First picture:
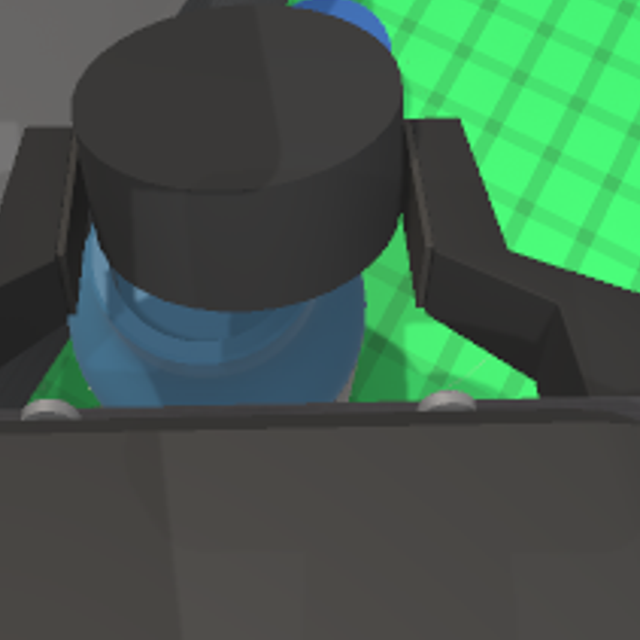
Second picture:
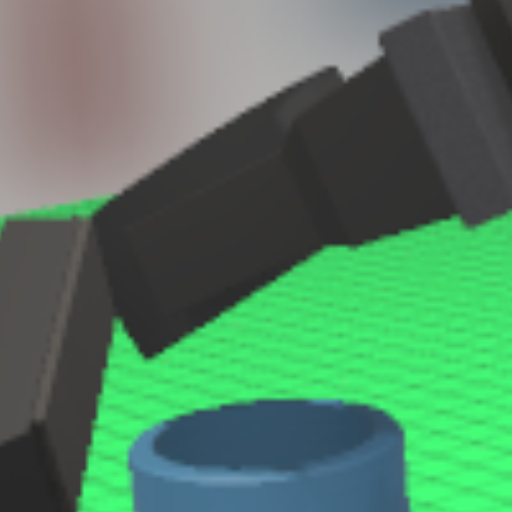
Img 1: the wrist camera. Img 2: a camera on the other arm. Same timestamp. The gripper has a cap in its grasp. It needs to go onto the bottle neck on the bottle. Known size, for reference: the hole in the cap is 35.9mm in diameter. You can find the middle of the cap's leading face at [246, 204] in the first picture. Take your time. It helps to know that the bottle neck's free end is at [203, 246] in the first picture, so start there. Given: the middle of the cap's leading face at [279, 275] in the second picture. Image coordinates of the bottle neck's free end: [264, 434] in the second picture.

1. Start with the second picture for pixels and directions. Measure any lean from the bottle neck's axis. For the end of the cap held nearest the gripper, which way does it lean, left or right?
left
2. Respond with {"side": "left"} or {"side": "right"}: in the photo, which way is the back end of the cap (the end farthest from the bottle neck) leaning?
{"side": "left"}
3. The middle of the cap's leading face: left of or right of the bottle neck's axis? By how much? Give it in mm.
right, 3.5 mm
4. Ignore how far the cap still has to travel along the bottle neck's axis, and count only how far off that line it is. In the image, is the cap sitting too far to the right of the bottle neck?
Yes
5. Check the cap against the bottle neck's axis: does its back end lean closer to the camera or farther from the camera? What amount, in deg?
farther, 11°
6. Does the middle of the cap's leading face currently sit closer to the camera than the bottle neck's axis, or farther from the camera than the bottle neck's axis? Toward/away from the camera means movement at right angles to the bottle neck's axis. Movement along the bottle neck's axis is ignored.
farther
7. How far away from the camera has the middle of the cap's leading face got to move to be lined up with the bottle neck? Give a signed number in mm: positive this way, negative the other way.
-6.0
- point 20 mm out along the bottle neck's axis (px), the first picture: [192, 196]
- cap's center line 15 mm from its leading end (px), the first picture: [237, 108]
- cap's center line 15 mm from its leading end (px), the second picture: [214, 173]
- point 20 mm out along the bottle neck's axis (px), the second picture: [251, 275]
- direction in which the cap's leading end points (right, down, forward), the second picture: [0.53, 0.84, 0.10]
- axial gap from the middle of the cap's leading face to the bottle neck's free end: 18.5 mm
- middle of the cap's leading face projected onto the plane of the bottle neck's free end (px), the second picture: [291, 418]
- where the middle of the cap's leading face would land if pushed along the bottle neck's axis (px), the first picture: [251, 250]
